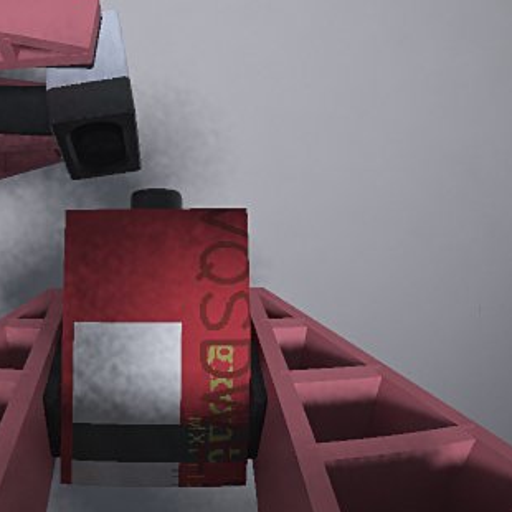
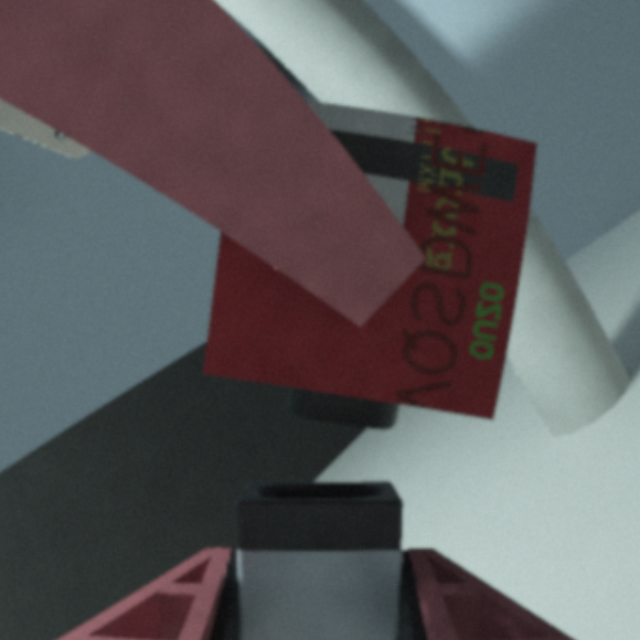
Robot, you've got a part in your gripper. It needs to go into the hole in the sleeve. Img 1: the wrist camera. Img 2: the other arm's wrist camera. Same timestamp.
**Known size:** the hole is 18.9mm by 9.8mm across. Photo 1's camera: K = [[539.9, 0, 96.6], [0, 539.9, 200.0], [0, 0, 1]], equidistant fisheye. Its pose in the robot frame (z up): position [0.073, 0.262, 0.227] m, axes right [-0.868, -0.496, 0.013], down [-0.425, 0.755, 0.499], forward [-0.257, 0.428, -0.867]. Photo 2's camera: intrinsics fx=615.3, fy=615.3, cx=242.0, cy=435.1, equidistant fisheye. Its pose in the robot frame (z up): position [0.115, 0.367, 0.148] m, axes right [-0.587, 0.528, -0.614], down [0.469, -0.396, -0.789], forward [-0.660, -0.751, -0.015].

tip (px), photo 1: (156, 199)
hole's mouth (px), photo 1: (99, 149)
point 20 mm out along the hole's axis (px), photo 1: (111, 248)
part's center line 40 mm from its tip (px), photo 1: (155, 413)
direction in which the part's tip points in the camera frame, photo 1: [0.02, -0.97, 0.22]
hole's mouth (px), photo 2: (319, 490)
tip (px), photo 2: (341, 417)
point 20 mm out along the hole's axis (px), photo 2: (318, 360)
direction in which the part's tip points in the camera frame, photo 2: [-0.13, 0.95, 0.27]
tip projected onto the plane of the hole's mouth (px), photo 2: (341, 479)
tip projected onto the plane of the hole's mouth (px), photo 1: (148, 151)
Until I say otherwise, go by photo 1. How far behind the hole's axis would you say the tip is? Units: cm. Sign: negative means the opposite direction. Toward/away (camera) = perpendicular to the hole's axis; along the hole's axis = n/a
+0.37
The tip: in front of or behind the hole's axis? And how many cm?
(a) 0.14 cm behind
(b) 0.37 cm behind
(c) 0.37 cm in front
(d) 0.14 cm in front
b
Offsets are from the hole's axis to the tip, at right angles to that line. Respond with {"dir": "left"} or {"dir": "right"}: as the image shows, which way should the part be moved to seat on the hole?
{"dir": "left"}
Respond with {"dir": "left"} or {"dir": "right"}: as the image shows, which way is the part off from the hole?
{"dir": "right"}
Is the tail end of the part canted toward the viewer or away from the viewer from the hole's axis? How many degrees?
away, 10 deg
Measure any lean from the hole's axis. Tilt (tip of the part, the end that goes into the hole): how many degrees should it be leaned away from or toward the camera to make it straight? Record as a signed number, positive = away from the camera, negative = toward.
10°
